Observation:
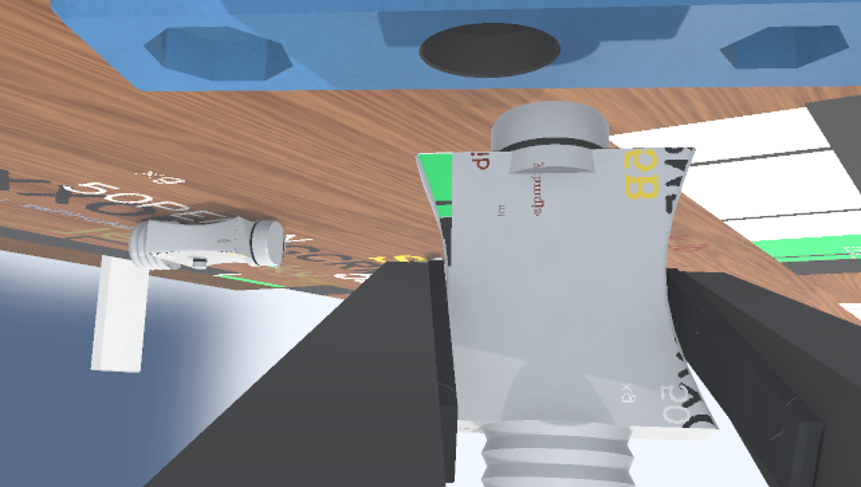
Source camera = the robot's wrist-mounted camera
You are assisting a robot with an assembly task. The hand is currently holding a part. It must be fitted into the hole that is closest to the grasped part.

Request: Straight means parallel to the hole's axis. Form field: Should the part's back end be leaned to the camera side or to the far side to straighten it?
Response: The back end should be leaned 9° to the far side.
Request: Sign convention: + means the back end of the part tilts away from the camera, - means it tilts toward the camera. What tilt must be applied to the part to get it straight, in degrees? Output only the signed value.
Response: +9
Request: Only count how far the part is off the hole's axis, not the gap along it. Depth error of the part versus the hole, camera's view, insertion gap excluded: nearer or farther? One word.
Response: farther
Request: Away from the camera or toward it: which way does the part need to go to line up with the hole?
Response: toward
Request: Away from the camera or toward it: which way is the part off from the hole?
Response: away
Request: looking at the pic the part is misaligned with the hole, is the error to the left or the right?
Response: to the right
